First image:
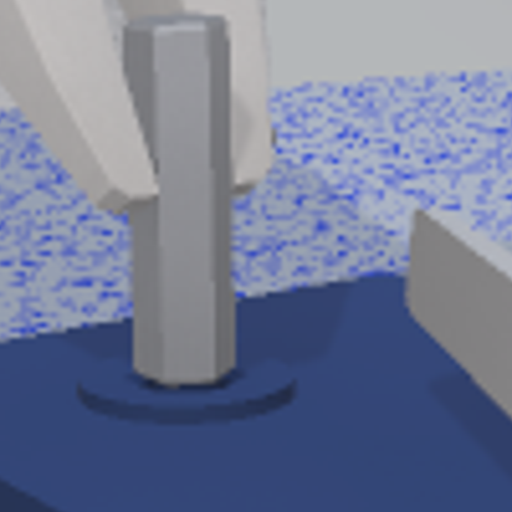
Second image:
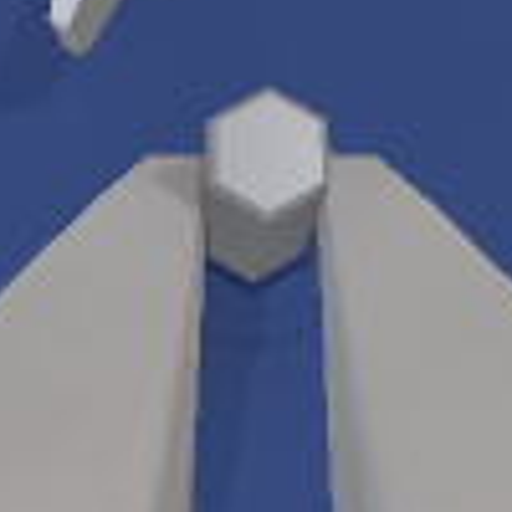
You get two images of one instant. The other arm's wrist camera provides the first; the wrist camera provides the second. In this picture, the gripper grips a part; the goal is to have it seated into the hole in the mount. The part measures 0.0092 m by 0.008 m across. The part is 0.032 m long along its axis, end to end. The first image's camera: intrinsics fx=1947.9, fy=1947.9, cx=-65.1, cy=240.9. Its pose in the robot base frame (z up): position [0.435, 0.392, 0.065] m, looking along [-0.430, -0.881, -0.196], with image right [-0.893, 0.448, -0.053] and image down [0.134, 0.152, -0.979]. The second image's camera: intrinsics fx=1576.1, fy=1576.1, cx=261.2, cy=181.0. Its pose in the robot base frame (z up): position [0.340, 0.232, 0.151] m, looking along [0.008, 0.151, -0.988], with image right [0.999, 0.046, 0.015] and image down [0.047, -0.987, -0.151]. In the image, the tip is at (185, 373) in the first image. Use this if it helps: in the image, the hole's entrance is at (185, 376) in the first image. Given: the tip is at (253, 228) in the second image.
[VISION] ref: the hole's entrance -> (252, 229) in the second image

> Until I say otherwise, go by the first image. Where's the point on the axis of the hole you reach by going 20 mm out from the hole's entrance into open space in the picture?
(178, 158)
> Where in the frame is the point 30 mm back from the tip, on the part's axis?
(176, 43)
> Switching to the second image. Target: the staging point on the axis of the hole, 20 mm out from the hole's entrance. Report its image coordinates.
(255, 196)
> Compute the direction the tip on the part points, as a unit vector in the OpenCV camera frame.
[-0.04, 0.19, 0.98]
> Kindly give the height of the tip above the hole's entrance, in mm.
0.3 mm
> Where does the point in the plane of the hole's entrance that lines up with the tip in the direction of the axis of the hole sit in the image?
(253, 229)
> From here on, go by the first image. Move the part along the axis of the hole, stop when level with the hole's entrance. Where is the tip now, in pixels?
(185, 376)
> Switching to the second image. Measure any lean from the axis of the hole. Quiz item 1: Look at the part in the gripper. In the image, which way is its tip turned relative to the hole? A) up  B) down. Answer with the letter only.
B
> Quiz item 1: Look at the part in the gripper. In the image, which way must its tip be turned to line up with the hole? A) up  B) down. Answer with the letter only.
A
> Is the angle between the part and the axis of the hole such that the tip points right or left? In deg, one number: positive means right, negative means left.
-1
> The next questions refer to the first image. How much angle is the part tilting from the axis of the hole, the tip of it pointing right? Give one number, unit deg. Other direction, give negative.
0
